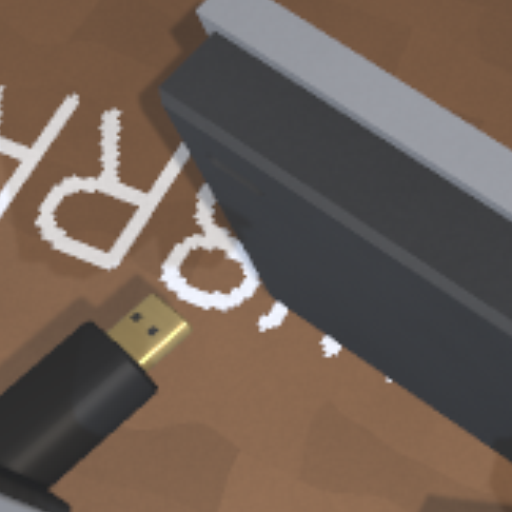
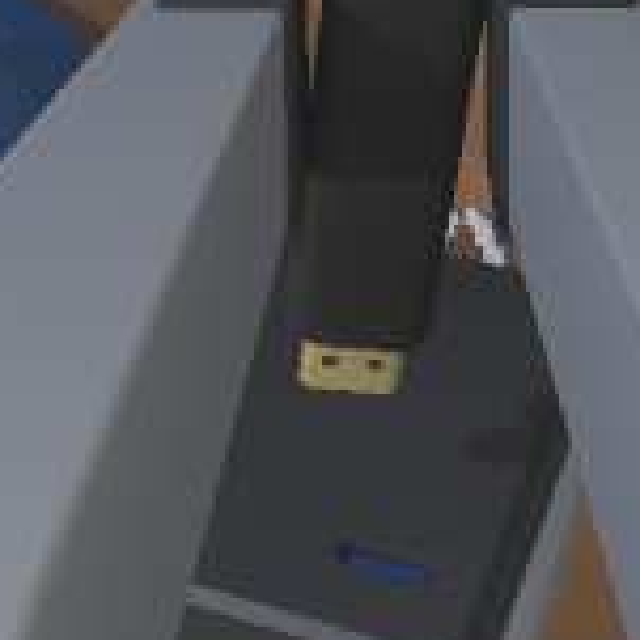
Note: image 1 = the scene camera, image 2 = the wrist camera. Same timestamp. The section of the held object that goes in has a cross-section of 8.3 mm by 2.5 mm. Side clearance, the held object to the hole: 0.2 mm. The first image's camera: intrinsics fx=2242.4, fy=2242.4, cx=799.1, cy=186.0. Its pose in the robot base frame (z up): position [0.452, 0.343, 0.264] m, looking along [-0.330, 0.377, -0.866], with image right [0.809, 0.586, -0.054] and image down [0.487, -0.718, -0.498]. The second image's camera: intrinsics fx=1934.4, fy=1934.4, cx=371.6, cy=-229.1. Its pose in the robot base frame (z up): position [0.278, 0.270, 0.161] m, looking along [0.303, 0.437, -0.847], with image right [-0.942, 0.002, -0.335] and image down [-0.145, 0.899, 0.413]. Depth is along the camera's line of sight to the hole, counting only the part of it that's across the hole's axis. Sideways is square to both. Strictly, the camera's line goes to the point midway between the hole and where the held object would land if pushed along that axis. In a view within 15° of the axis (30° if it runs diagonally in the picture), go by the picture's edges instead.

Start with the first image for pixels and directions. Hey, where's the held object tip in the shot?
[173, 310]

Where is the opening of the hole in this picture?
[235, 174]

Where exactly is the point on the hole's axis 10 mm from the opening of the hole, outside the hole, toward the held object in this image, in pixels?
[173, 239]

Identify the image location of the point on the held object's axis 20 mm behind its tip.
[30, 436]

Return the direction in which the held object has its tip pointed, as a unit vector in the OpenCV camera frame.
[0.68, -0.66, 0.33]

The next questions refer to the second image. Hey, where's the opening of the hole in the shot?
[385, 561]

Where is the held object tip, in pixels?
[348, 381]

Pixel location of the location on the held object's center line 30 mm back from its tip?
[390, 93]

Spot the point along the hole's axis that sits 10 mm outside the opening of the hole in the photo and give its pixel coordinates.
[385, 473]

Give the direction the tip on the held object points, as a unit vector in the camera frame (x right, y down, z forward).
[-0.11, 0.88, 0.47]

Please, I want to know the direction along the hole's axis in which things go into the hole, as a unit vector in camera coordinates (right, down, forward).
[0.00, 0.90, 0.44]

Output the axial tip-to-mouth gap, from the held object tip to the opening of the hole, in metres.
0.0159 m

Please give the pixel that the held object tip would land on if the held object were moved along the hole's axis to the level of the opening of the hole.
[349, 520]

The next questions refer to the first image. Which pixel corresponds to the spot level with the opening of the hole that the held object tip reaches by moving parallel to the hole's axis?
[270, 207]

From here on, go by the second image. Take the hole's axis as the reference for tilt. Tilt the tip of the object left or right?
Right

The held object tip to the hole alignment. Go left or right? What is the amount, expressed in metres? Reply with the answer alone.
Right, 0.0030 m

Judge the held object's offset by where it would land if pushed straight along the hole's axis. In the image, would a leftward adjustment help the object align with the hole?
No

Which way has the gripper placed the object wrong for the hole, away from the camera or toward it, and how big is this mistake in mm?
Away from the camera, 4.4 mm.

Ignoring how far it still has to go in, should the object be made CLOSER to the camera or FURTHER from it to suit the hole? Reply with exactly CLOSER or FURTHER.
CLOSER

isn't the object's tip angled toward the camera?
no

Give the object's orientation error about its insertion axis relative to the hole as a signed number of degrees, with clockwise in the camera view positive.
-19°

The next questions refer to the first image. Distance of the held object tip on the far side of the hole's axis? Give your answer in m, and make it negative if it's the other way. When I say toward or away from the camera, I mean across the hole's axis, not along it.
0.0004
